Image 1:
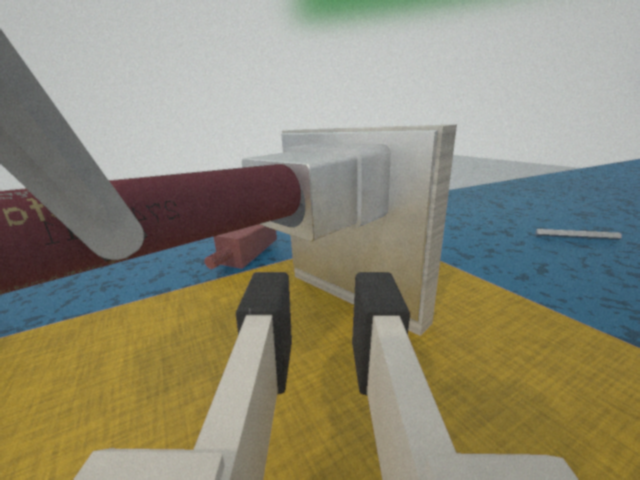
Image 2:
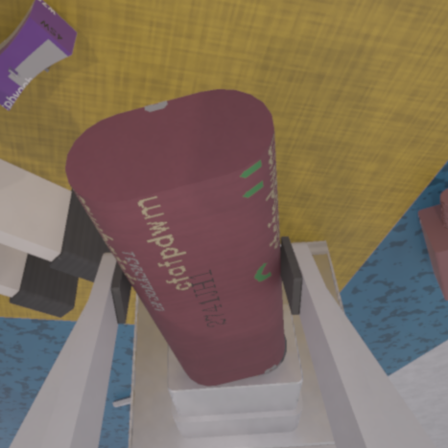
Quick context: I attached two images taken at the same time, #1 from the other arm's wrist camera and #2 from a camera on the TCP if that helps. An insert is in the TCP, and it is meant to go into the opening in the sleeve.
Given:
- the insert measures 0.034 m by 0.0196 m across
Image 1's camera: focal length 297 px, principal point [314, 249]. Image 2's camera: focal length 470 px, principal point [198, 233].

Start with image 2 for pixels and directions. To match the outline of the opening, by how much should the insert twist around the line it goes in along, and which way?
Clockwise, 8.3°.
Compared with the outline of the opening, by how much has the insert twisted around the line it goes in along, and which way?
Anticlockwise, 8.3°.
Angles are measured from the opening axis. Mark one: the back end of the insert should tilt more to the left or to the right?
right
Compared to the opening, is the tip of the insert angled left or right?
Right.
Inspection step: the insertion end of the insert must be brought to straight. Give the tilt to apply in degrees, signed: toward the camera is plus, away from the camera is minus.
3.9°
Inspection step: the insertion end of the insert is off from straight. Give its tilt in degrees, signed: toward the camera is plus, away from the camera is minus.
-3.9°
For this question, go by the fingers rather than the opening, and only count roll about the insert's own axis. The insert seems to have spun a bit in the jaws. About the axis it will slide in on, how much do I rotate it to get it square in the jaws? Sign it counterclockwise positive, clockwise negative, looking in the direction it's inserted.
-8.6°
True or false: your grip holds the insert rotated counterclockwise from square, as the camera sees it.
True
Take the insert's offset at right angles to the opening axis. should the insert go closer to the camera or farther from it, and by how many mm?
farther from the camera, 3 mm
